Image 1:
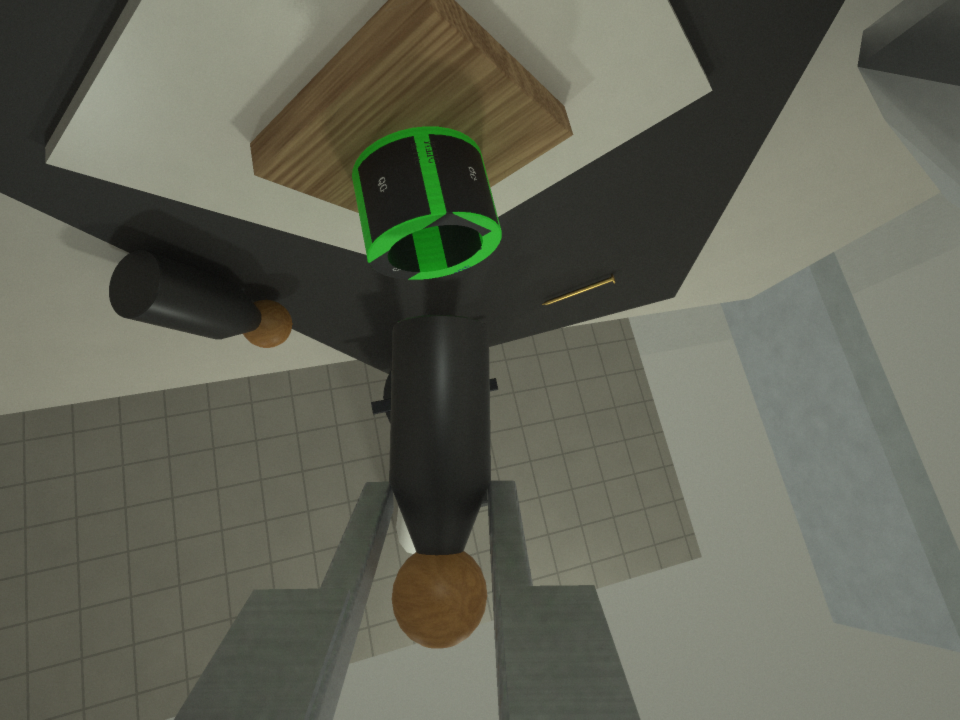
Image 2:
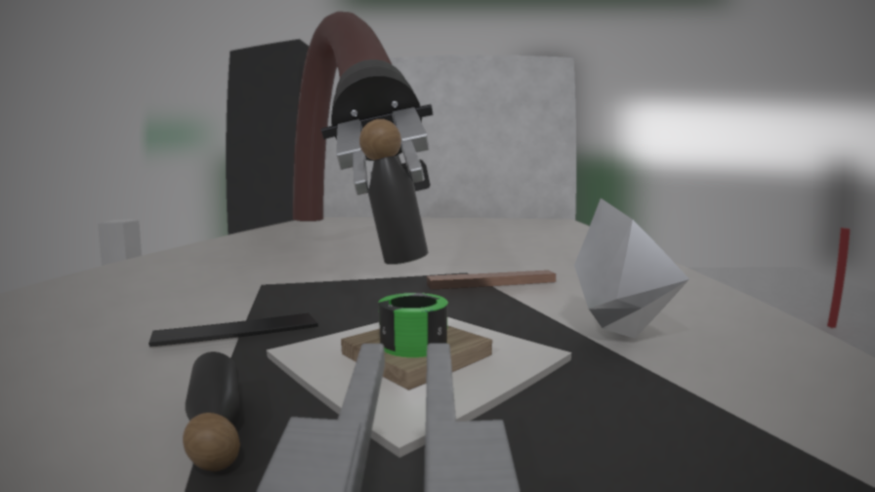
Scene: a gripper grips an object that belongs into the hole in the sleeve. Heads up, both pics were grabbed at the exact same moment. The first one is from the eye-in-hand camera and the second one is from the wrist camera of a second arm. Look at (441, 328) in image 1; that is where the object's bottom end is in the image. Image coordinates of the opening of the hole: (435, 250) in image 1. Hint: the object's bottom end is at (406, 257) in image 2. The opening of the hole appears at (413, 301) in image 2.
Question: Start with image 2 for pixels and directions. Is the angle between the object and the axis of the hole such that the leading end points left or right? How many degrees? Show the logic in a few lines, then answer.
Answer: Leading end at (406, 257)
50 mm back along its center line: (388, 177)
If it were straight, that would be at (405, 175)
The difference has a component of 17.4 px left
At about 1.68 px/mm, that's 17.4 / 1.68 = 10.4 mm
Its rear end leans asin(10.4 / 50) = 12° that way, so its leading end points right
Answer: 12° right
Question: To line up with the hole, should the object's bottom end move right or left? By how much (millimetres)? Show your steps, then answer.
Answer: Leading end at (406, 257), hole at (413, 301)
Gap along the axis ≈ 26.6 mm
Pushed straight in, it lands at (407, 299)
Its miss has a component of 5.9 px left
Scale that way ≈ 1.62 px/mm
Offset = 5.9 / 1.62 = 3.6 mm
Answer: 3.6 mm right
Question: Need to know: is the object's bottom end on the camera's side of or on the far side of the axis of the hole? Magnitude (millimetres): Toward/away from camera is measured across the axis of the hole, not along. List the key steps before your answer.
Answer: Image 2: leading end at (406, 257), hole at (413, 301)
Image 1: leading end at (441, 328), hole at (435, 250)
Let g be the gap along the axis, d the offset away from image 2's camera, and s the offset to the right in image 2
s ≈ -3.6 mm
In image 2 it looks 26.7 mm out along the axis: 0.96 g + 0.27 d = 26.7
In image 1 it looks 21.9 mm out along the axis: 0.9 g - 0.44 d + 0.03 s = 21.9
Solving: g = 26.6 mm, d = 4.4 mm
Answer: 4.4 mm to the far side
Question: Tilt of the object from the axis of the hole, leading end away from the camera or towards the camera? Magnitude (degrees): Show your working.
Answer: If it were straight, the object would be seen about 80° from end-on
It's seen about 78° from end-on
Its rear end leans 80 - 78 = 2° towards the camera, so its leading end points away from the camera
Answer: 2° away
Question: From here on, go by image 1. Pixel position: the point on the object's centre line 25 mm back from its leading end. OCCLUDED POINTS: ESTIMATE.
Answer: (440, 413)
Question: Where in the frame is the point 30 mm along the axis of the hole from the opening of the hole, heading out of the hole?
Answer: (455, 340)
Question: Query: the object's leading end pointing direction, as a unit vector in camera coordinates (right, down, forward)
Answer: [-0.01, -0.98, 0.20]
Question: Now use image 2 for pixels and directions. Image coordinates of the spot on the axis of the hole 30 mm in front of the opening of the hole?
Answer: (412, 253)
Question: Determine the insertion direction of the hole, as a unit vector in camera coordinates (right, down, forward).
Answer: [0.00, 0.99, 0.14]
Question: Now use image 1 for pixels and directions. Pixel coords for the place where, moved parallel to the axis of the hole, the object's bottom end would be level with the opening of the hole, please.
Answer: (423, 246)
